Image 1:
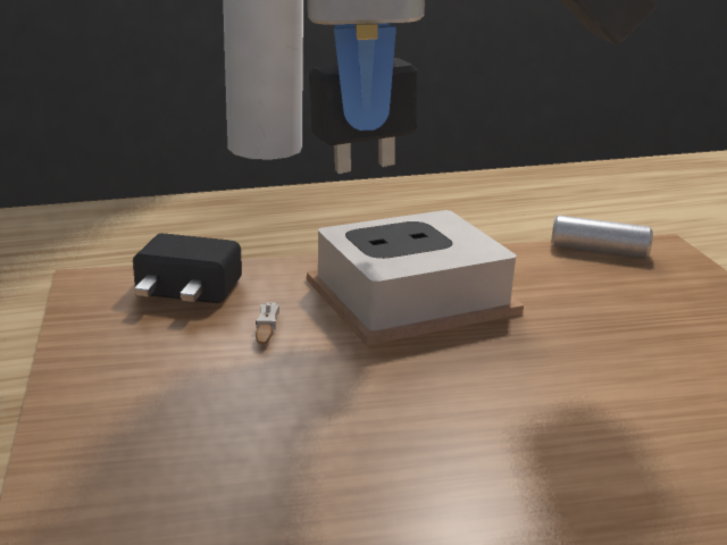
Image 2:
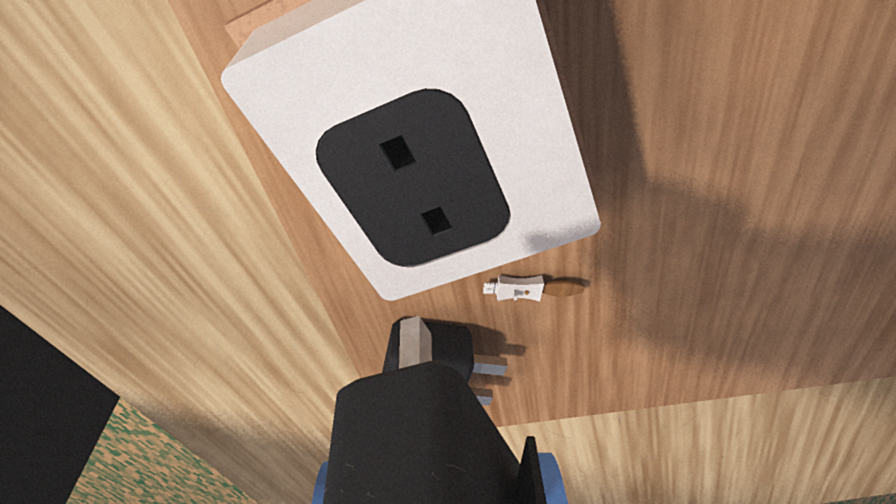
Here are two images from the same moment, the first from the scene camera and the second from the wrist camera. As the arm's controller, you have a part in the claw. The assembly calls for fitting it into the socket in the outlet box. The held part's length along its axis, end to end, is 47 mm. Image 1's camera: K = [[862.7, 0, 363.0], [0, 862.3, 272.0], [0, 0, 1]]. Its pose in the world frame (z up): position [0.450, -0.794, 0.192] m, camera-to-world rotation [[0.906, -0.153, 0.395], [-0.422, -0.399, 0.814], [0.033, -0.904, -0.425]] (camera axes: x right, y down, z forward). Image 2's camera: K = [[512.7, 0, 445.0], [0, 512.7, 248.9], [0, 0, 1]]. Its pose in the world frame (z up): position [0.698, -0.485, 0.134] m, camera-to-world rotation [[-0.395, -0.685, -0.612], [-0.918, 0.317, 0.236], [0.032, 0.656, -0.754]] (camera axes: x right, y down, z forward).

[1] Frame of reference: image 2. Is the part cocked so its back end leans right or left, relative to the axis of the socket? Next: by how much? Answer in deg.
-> 0 degrees
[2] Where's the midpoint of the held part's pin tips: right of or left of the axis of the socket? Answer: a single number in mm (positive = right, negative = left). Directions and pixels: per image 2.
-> 3.7
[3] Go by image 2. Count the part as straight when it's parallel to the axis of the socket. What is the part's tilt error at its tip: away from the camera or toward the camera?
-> The tip is off by 3° toward the camera.
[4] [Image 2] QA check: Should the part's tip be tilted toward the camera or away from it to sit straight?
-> The tip should be tilted 3° away from the camera.
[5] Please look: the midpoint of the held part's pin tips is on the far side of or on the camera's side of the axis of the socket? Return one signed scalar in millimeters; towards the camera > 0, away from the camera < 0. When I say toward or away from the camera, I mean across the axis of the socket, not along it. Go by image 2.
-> -17.5
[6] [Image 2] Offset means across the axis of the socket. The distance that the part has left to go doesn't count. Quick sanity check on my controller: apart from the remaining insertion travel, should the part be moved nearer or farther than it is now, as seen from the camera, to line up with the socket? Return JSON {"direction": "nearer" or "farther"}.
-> {"direction": "nearer"}
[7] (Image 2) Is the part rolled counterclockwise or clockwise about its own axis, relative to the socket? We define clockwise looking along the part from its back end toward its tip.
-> Clockwise
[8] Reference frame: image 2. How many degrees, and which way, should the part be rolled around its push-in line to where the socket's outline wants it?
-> 3° counterclockwise.
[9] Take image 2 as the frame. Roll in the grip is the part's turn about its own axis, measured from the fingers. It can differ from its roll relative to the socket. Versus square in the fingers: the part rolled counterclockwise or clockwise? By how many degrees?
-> 20 degrees counterclockwise
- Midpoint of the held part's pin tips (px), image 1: (365, 168)
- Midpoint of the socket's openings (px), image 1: (398, 238)
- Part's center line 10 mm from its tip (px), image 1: (364, 147)
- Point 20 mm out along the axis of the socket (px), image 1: (400, 200)
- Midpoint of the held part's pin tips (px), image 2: (435, 354)
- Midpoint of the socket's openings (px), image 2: (418, 189)
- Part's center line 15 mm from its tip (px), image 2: (438, 419)
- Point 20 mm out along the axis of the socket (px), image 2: (417, 242)
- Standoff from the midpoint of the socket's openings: 36.6 mm
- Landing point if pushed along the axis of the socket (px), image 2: (433, 244)
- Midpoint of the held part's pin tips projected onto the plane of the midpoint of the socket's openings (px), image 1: (362, 241)
